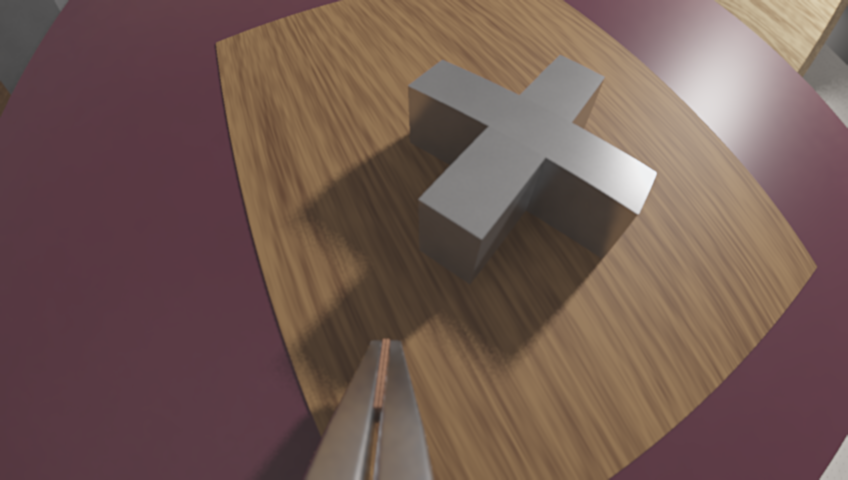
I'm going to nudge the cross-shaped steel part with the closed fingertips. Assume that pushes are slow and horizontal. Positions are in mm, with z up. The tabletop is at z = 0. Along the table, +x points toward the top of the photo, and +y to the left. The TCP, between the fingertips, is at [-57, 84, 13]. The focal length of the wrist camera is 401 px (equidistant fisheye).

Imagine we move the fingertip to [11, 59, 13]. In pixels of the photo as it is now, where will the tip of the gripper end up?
[464, 158]

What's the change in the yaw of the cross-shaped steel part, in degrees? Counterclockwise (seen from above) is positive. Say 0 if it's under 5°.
-18
